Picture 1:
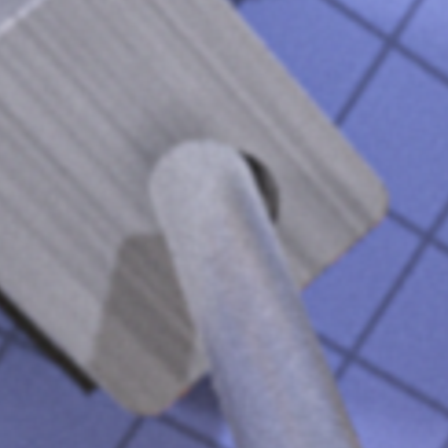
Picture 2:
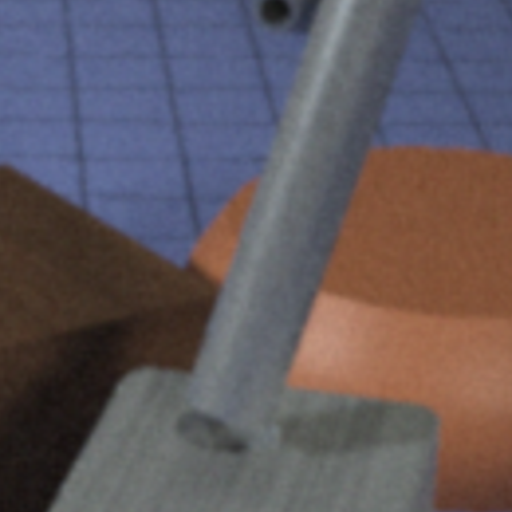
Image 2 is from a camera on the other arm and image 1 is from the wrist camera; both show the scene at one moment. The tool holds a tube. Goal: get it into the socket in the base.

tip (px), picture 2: [228, 409]
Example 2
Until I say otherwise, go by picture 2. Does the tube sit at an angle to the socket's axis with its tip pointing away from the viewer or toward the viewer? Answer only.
toward
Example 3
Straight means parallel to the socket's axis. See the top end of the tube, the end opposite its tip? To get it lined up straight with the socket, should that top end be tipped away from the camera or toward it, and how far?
Toward the camera, 9 degrees.
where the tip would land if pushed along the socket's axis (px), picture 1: [190, 175]
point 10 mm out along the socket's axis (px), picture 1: [255, 224]
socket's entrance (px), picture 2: [226, 428]
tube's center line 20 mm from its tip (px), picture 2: [301, 202]
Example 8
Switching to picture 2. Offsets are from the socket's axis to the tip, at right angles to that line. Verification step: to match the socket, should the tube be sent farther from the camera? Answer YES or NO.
YES
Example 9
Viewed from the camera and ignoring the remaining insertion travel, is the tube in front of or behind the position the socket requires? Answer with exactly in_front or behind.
in_front
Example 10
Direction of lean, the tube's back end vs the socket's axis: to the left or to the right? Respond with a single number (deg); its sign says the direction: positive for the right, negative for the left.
16
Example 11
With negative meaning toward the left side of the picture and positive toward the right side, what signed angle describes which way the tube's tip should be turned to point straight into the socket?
+16°
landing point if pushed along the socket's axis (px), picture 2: [226, 447]
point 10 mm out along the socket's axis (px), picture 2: [231, 328]
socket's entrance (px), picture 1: [225, 202]
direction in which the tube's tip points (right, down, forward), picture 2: [-0.30, 0.92, 0.25]
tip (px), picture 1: [201, 183]
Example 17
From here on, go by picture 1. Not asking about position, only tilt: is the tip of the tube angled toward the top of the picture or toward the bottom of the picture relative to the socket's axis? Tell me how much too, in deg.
up, 17°
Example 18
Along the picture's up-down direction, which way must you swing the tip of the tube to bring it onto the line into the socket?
Downward
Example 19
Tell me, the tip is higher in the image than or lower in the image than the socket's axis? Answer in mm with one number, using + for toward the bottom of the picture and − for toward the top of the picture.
-3
